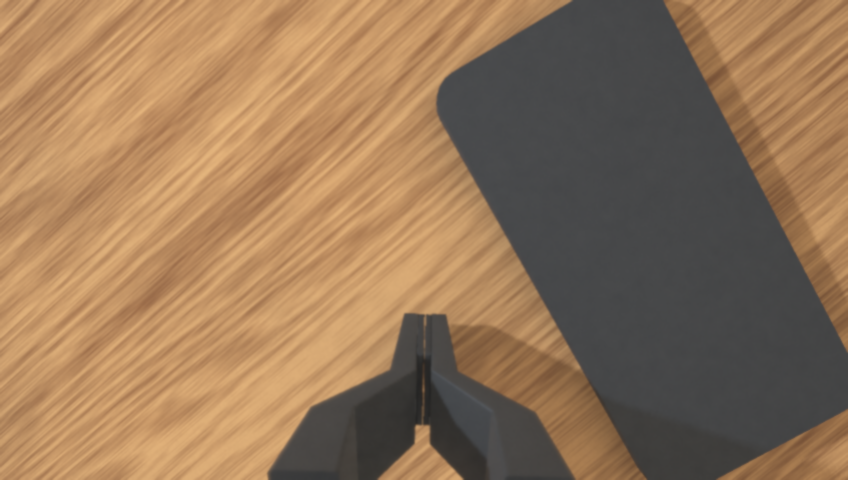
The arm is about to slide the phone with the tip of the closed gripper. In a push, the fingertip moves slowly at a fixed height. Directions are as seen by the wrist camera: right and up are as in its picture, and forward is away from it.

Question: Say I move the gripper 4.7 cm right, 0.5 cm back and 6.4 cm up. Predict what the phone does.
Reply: It slides, and turns clockwise by about 30° (seen from above).
